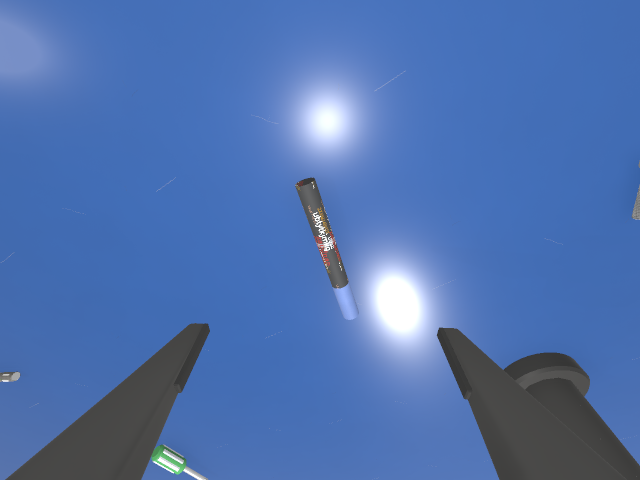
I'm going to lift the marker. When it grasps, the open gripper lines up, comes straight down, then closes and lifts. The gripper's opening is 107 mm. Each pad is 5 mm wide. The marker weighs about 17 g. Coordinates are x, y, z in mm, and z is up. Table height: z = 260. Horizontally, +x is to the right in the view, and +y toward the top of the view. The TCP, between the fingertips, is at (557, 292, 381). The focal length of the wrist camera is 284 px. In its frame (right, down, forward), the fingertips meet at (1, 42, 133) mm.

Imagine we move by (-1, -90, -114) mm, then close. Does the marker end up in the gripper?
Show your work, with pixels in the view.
Open fingertips: (267, 304) and (377, 306)
Their height above the table: 7 mm
Way in: clear.
The fingers overlap it by 9 mm from their tips.
Width at the pads: 16 mm
Once gripped, the pads press on it about 5° from head-on.
Weight: about 17 g
Center of mass: (331, 256), 60 mm horizontally from the middle of where it's gripped
The pads can hold that.
Answer: Yes

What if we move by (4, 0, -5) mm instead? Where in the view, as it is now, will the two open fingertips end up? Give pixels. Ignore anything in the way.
(220, 319) and (441, 323)

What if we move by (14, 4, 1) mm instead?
(235, 322) and (470, 327)
